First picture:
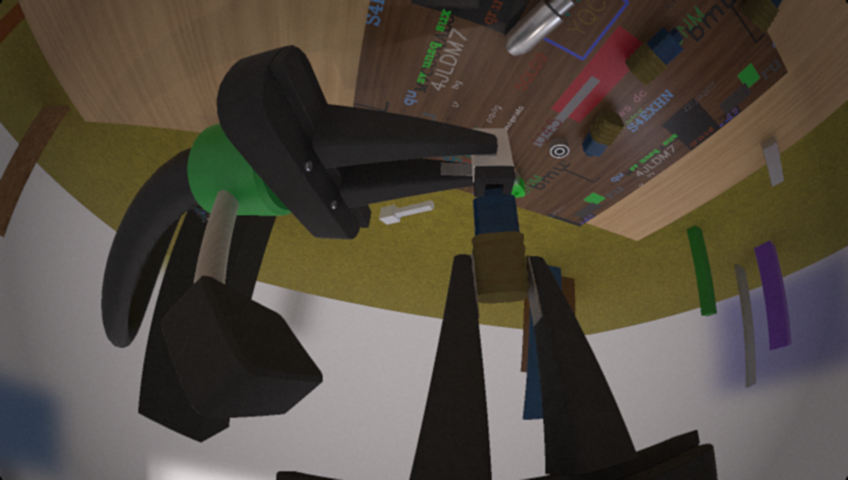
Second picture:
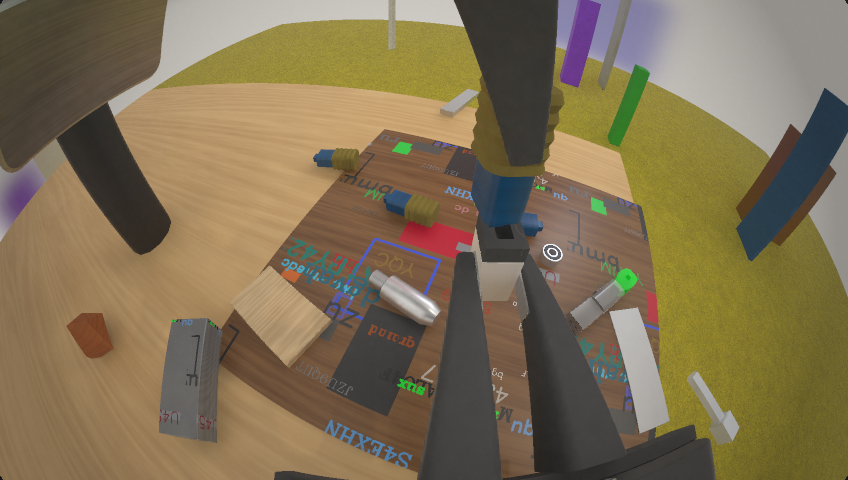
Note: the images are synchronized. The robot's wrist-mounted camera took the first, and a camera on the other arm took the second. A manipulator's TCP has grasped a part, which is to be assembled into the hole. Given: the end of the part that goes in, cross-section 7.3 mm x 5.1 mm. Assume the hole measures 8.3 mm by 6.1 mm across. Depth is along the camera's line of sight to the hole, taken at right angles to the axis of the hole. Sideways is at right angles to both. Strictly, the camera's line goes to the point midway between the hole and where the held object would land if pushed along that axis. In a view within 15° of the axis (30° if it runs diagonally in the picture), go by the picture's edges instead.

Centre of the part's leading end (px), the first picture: (493, 192)
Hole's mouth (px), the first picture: (494, 187)
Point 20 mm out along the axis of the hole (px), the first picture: (498, 227)
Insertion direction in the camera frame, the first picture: [0.02, -0.91, 0.42]
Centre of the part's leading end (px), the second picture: (492, 219)
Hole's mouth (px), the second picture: (503, 230)
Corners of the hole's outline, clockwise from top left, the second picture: (492, 221), (509, 222), (514, 239), (497, 238)
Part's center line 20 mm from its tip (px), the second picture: (505, 166)
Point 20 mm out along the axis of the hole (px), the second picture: (517, 181)
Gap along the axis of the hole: 6 mm
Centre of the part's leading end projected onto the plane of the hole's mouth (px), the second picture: (488, 232)
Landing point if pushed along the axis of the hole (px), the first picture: (492, 180)
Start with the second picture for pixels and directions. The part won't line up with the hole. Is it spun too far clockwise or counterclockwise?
It's spun 9.3° too far counterclockwise.
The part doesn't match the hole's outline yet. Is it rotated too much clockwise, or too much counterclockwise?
It's rotated too much counterclockwise.
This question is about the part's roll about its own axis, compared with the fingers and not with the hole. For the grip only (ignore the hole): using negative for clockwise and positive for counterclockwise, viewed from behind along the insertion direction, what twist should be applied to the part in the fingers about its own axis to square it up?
-16.4°
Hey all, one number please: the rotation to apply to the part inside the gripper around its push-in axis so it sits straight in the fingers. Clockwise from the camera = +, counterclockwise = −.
16.4°
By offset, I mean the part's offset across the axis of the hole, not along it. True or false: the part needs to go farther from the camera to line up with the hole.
True
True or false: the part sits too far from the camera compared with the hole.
False
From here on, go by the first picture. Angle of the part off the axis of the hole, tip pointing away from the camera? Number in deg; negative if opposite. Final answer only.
0.0
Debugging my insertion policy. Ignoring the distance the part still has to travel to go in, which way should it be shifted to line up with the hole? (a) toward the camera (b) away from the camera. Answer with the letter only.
b
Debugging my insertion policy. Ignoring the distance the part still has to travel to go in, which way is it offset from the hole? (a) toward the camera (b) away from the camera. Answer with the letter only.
a
